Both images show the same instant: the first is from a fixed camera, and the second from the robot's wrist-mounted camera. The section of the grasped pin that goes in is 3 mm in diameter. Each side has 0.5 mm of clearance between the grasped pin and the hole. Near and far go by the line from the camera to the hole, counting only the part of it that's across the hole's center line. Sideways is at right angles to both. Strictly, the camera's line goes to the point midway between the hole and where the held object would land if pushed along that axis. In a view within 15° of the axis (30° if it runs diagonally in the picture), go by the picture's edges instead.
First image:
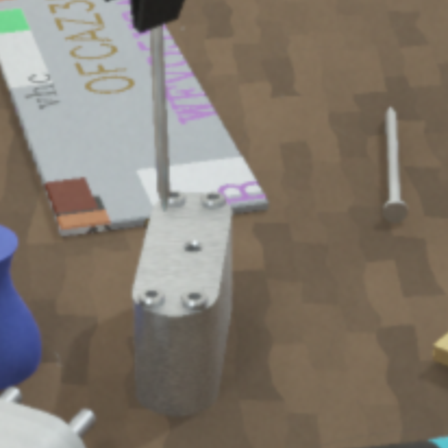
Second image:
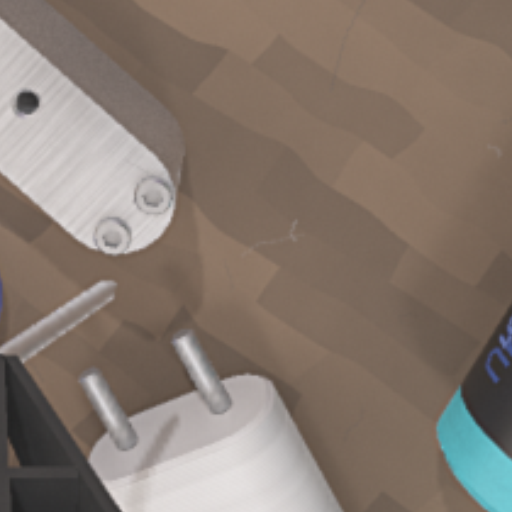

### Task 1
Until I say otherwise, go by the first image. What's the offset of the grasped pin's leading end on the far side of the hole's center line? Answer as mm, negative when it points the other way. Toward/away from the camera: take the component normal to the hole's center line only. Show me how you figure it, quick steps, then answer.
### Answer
The first image: leading end at (164, 211), hole at (192, 246)
The second image: leading end at (115, 283), hole at (26, 103)
Let g be the gap along the axis, d the offset away from the first image's camera, and s the offset to the right in the first image
s ≈ -6.3 mm
In the first image it looks 7.8 mm out along the axis: 0.86 g + 0.51 d = 7.8
In the second image it looks 24.8 mm across the axis (right is positive): -1.0 d + 0.05 s = 24.8
Solving: g = 24.0 mm, d = -25.1 mm
Answer: -25.1

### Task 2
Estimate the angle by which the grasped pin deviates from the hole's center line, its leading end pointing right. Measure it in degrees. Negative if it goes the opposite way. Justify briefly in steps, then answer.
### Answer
Leading end at (164, 211)
30 mm back along its center line: (158, 76)
If it were straight, that would be at (162, 88)
The difference has a component of 3.9 px left
At about 4.68 px/mm, that's 3.9 / 4.68 = 0.8 mm
Its back end leans asin(0.8 / 30) = 2° that way, so its leading end points right
Answer: 2

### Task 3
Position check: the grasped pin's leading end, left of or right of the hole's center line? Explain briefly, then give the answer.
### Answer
Leading end at (164, 211), hole at (192, 246)
Gap along the axis ≈ 24.0 mm
Pushed straight in, it lands at (166, 303)
Its miss has a component of 27.3 px left
Scale that way ≈ 4.32 px/mm
Offset = 27.3 / 4.32 = 6.3 mm
Answer: left

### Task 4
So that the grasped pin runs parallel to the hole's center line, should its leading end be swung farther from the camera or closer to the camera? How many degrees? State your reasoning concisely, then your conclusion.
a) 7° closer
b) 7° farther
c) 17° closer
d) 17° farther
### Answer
If it were straight, the grasped pin would be seen about 60° from end-on
It's seen about 77° from end-on
Its back end leans 77 - 60 = 17° farther from the camera, so its leading end points closer to the camera
Answer: d

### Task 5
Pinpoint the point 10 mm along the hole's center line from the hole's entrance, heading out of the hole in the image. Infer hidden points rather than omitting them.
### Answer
(192, 210)

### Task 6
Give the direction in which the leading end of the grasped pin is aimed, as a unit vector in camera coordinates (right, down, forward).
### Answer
[0.07, 0.98, 0.21]

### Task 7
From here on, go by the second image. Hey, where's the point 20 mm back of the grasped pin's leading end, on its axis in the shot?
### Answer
(61, 321)

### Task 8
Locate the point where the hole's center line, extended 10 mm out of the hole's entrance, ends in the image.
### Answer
(15, 121)

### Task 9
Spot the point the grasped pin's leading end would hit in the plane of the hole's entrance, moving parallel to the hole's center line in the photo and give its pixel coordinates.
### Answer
(131, 223)
